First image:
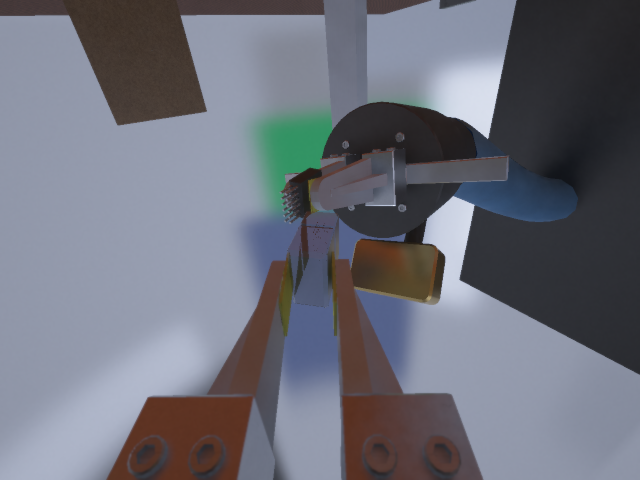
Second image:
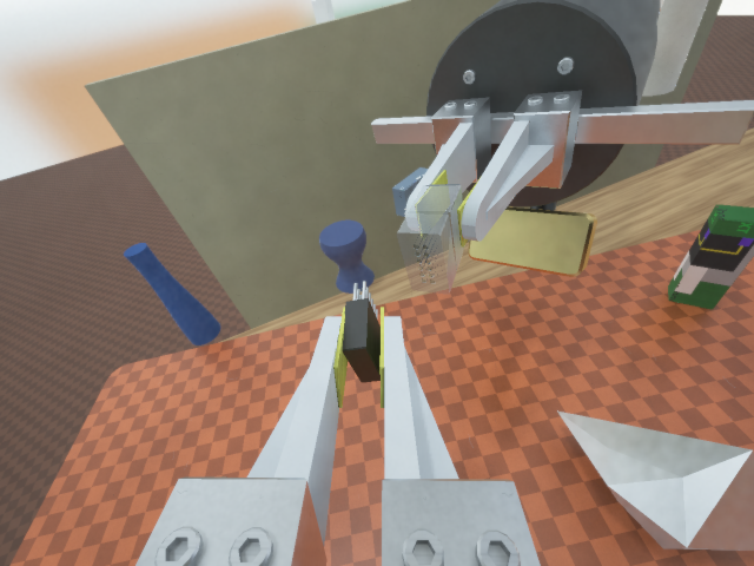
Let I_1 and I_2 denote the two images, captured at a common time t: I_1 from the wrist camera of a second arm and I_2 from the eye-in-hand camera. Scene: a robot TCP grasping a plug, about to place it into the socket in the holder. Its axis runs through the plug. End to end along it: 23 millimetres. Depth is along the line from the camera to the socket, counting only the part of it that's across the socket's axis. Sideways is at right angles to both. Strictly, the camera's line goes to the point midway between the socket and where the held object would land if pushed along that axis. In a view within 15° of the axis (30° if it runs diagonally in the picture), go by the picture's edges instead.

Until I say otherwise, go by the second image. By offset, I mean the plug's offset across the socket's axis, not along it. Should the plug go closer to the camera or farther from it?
Closer

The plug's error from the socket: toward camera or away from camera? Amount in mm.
Away from camera, 14.0 mm.

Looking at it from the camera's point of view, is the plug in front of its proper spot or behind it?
behind

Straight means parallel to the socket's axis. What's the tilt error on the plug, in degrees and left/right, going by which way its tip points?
19° left

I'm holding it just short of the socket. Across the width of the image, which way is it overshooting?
To the left.

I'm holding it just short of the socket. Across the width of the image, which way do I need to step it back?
To the right.

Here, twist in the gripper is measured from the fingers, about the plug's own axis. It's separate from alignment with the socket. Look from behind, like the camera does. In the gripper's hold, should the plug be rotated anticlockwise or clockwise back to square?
It should be rotated clockwise by 14 degrees.

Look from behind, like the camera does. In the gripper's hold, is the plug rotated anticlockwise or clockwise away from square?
It's rotated anticlockwise by 14 degrees.

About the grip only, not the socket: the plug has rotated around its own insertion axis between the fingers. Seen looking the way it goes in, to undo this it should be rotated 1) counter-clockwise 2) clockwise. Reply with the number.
2

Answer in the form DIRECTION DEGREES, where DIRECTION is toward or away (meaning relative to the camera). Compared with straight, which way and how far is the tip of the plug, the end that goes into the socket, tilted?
away 10

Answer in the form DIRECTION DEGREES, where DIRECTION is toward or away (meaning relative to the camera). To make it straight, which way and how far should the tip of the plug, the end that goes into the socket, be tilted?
toward 10
